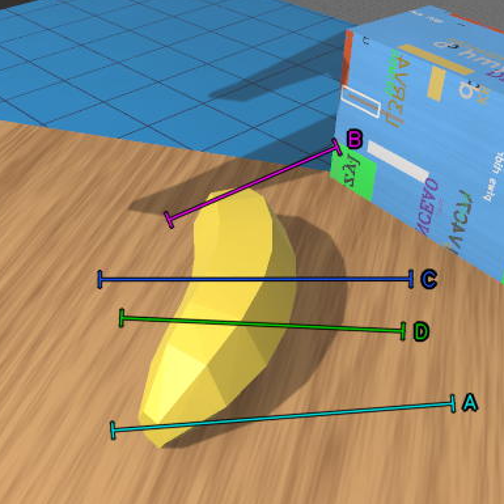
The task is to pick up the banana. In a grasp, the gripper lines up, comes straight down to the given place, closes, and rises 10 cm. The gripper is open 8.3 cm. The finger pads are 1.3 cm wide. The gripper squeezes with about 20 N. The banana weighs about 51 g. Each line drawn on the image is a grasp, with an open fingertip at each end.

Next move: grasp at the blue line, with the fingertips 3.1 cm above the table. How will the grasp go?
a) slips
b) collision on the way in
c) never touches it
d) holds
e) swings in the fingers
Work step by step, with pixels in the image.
Open fingertips: [99, 279] and [410, 278]
Way in: clear.
Between the pads: nothing. They close 0.3 cm short of it.
Answer: c
